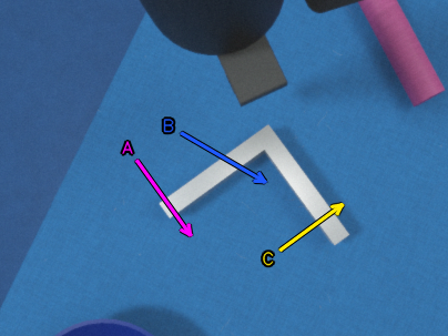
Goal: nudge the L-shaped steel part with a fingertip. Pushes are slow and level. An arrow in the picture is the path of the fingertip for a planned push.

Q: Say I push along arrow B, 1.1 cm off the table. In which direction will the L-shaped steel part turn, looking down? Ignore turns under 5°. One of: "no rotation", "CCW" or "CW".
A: no rotation
